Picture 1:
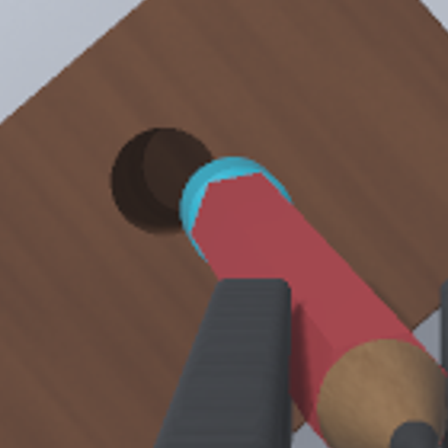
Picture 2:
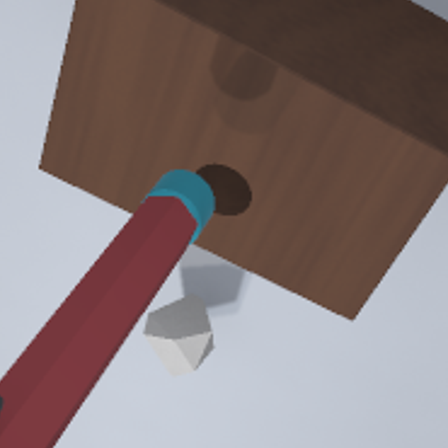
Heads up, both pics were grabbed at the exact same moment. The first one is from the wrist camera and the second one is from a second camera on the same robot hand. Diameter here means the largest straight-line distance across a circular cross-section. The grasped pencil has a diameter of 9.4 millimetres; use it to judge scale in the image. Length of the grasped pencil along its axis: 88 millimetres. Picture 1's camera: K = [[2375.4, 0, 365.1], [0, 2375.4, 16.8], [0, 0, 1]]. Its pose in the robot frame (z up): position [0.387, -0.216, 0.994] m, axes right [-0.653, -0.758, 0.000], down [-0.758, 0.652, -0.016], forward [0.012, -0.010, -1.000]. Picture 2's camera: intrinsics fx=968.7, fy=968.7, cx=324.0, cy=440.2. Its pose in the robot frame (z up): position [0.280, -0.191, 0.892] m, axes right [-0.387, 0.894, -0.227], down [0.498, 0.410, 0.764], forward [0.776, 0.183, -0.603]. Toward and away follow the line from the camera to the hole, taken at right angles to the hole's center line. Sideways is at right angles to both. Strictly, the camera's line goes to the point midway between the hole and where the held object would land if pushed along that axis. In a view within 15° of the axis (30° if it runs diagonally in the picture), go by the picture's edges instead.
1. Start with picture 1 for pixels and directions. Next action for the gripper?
Swing the grasped pencil's tail end 10° left and 5° up in the image, pivoting on its leading end. Move the grasped pencil 7.0 mm left and 1.7 mm up in the image. Then slide it straight in.
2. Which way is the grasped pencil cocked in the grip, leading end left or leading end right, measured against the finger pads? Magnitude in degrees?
left, 10°
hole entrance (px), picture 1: (164, 181)
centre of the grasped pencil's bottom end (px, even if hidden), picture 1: (231, 206)
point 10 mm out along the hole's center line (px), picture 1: (155, 187)
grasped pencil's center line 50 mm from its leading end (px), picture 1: (316, 317)
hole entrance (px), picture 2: (221, 190)
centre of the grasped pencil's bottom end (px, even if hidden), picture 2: (187, 195)
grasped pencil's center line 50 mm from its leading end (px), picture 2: (47, 387)
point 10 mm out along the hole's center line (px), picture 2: (203, 228)
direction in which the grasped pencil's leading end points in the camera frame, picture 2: [0.22, -0.63, 0.75]
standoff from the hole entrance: 11.1 mm
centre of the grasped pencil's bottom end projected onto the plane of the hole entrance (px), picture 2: (209, 153)
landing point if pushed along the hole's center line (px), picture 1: (237, 199)
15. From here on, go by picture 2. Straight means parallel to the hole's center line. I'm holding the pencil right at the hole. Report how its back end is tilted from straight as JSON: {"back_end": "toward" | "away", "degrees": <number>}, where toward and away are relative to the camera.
{"back_end": "toward", "degrees": 10}
